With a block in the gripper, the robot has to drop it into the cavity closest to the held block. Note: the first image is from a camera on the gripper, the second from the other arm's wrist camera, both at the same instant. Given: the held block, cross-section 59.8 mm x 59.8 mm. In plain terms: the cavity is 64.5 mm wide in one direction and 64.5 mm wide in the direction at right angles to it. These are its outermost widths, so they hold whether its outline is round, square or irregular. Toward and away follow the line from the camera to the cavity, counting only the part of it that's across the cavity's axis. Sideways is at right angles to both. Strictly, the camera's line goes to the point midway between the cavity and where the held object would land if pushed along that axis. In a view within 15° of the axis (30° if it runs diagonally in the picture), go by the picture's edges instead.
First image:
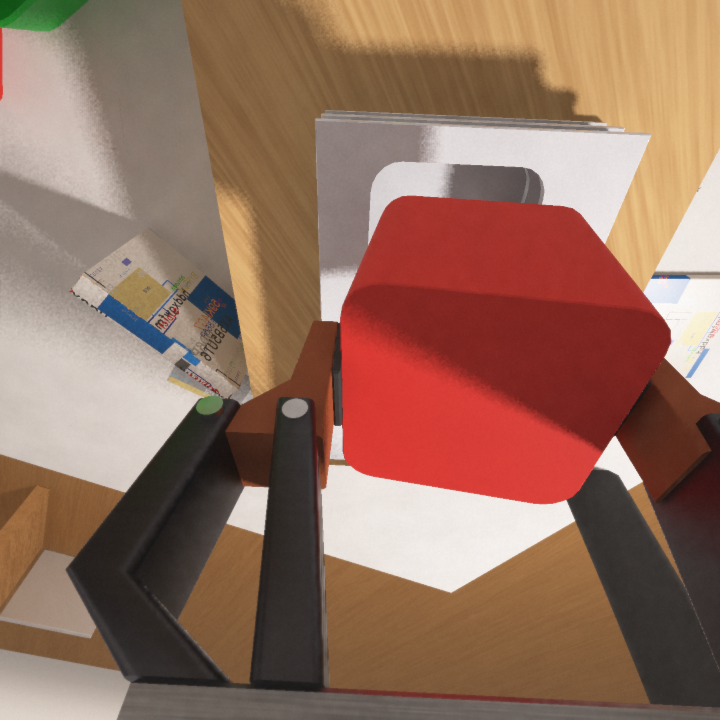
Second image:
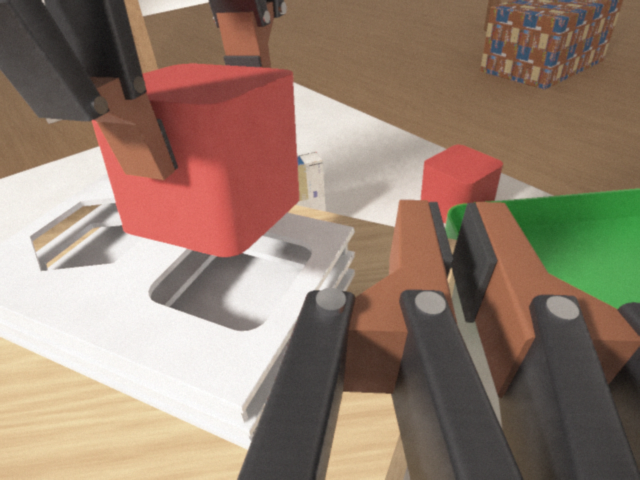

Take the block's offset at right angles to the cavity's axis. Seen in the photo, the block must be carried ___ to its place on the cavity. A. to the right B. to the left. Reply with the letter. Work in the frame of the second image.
A
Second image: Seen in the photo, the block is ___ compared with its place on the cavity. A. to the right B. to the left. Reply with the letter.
B
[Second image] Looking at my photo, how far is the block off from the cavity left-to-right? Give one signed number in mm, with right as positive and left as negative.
-0.9 mm
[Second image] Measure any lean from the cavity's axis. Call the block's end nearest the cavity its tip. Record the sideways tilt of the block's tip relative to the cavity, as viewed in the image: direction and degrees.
Left, 5°
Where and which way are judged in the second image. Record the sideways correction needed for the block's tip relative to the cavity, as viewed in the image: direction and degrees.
Right, 5°
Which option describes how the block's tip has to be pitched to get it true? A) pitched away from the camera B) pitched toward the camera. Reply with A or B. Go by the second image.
A
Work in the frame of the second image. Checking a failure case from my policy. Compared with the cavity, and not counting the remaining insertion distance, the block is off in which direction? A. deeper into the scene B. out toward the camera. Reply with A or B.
B
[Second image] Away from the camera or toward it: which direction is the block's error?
Toward the camera.
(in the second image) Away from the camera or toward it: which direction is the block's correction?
Away from the camera.
